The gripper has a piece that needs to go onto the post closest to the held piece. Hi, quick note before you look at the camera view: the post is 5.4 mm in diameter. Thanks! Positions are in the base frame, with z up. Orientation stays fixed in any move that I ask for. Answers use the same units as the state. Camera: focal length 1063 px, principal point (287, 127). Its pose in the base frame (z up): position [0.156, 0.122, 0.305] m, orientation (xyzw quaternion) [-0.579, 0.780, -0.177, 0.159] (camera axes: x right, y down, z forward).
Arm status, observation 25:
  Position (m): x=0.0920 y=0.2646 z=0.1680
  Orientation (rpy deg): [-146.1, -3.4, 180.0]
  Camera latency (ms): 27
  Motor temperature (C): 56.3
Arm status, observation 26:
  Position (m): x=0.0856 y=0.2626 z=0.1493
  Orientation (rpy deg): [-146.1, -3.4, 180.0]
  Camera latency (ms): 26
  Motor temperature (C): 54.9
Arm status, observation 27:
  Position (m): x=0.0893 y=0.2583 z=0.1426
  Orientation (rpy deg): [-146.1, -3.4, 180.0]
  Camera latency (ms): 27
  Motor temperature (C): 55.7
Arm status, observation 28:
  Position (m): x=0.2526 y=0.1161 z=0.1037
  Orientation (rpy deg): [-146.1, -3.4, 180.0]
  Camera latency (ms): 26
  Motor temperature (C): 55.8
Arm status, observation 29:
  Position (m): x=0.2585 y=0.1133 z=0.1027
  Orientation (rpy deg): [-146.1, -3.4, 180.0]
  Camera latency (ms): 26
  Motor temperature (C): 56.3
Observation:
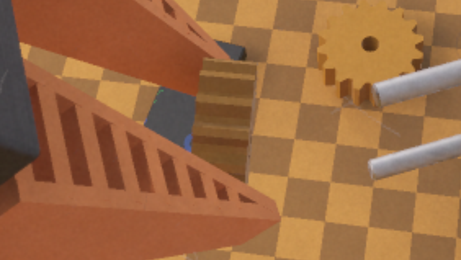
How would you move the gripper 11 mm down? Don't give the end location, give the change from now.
x=0.0000 y=0.0000 z=-0.0110
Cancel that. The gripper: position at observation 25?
x=0.0920 y=0.2646 z=0.1680
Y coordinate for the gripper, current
0.1133 m
